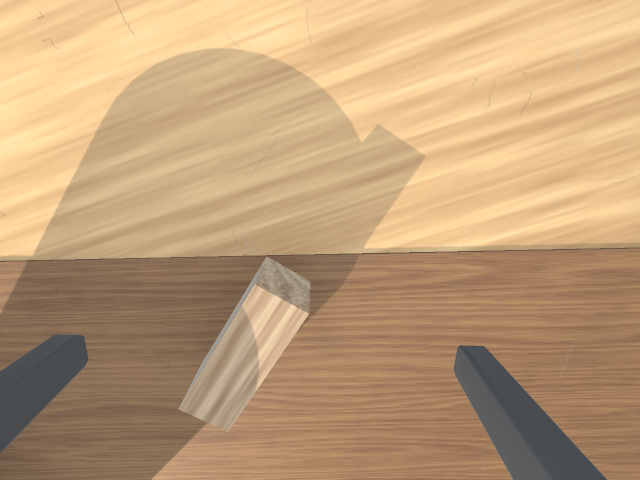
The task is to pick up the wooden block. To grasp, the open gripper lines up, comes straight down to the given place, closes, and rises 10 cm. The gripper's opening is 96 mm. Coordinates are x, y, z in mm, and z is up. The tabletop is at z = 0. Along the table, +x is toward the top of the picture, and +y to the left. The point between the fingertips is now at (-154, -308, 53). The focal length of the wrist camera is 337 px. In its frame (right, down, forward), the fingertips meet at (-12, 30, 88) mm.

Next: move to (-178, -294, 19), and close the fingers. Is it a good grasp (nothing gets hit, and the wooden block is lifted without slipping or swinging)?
Yes.

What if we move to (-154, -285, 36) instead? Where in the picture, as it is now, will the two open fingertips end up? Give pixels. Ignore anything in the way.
(48, 314) and (360, 323)
